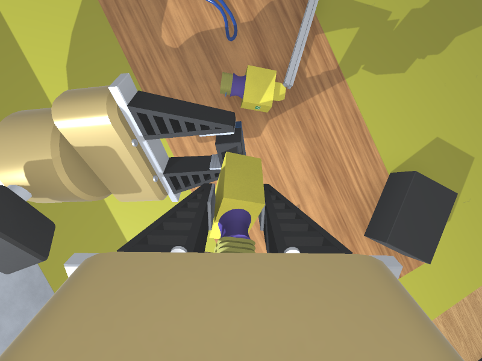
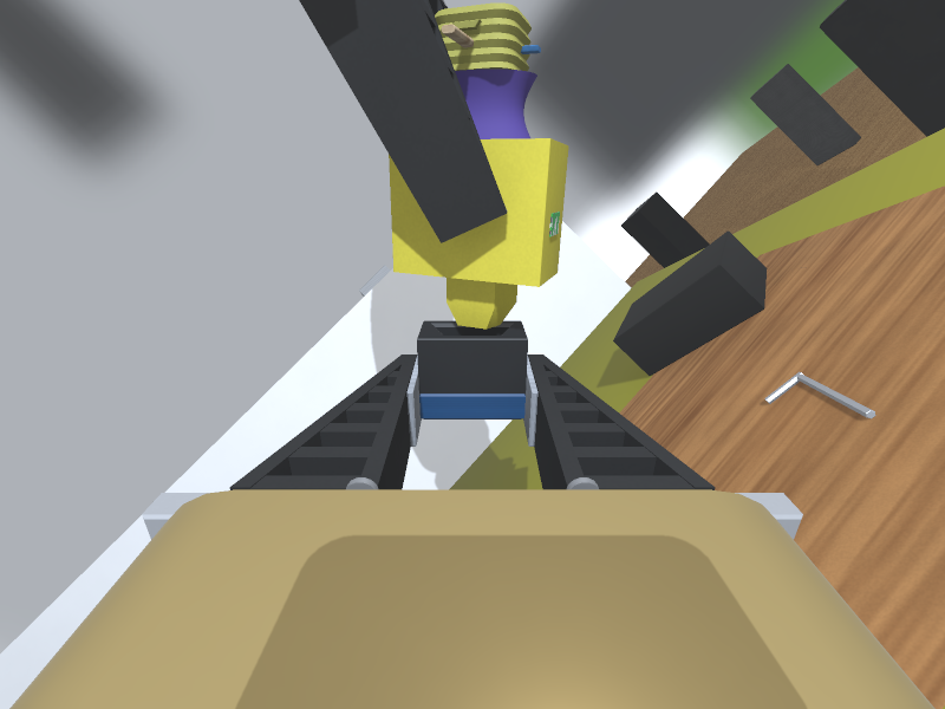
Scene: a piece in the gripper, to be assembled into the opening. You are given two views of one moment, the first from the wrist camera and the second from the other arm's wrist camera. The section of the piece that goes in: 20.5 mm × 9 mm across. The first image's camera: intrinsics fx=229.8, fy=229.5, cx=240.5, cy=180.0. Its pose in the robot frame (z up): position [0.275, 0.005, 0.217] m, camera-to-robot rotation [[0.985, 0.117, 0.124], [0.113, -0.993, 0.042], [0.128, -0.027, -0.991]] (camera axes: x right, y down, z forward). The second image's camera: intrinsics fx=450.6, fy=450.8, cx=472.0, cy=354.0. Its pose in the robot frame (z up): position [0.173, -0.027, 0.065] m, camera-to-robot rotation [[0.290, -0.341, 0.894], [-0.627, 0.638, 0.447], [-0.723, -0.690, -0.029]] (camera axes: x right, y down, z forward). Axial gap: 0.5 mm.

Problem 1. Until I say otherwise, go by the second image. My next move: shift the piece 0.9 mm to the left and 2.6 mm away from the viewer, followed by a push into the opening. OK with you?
Not yet. That move goes the wrong way. Turn the piece 22.1° anticlockwise, as seen from its back end. Move the piece 0.9 mm to the left and 2.6 mm toward the viewer. Then guide it straight in.
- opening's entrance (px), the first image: (231, 160)
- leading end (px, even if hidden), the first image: (235, 161)
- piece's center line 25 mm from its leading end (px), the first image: (235, 191)
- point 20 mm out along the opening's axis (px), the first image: (230, 183)
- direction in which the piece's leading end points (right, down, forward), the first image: [0.00, -0.75, 0.67]
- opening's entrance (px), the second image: (472, 329)
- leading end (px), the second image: (475, 324)
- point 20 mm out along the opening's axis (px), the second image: (472, 255)
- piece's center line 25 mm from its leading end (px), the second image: (477, 232)
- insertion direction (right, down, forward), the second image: [0.00, 0.93, 0.36]
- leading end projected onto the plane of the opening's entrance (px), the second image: (475, 326)
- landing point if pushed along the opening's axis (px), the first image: (235, 161)
